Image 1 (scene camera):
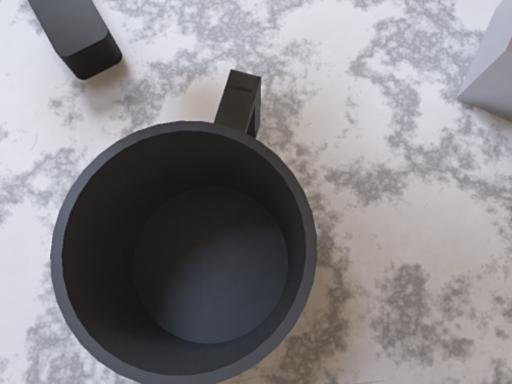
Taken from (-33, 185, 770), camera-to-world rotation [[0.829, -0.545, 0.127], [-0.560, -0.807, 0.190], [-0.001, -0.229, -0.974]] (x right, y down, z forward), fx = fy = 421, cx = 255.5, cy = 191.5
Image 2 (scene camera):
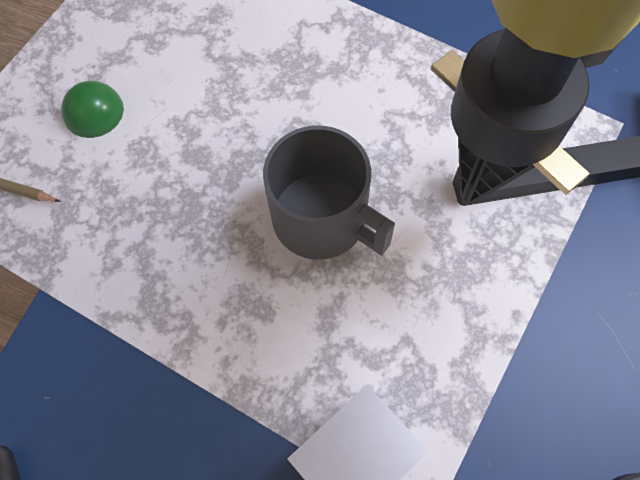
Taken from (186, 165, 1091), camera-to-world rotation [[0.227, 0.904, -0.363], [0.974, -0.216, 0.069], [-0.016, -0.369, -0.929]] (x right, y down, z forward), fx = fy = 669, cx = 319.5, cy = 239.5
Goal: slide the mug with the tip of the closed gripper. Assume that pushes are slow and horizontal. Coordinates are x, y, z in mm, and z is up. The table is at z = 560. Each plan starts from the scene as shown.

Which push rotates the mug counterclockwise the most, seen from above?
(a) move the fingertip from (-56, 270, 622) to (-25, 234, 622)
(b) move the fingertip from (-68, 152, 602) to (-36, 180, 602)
(b)
